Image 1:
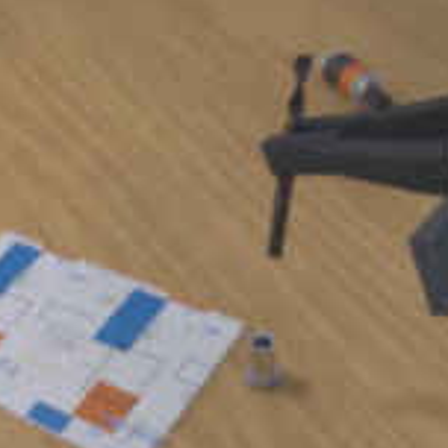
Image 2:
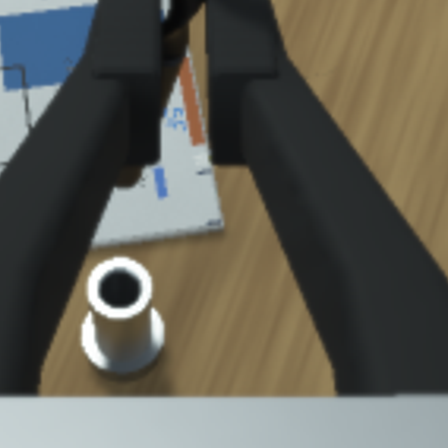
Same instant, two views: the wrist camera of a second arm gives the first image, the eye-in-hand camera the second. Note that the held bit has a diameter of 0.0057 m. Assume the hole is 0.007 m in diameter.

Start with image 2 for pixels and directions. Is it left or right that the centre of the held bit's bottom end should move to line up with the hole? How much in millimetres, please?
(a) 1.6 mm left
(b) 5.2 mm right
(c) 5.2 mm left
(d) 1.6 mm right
a

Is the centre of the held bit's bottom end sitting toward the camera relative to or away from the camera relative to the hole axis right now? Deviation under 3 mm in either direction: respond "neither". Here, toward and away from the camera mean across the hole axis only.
Toward

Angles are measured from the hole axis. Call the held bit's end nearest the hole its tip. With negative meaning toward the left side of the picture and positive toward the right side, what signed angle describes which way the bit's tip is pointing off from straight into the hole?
-11°
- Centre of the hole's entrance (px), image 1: (262,341)
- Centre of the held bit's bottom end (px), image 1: (274,255)
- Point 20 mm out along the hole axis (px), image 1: (262,307)
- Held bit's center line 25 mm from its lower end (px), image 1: (283,195)
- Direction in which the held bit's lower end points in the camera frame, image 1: [-0.10, 0.76, 0.64]
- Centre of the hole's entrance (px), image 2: (119,288)
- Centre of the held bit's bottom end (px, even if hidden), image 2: (122,174)
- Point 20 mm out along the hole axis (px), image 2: (116,235)
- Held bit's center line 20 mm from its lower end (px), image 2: (146,103)
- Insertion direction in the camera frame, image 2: [0.00, 0.59, 0.81]
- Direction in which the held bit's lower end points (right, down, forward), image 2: [-0.20, 0.58, 0.79]
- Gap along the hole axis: 48.2 mm
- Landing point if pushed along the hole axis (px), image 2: (130,310)
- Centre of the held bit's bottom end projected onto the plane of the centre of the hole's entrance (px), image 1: (273,343)
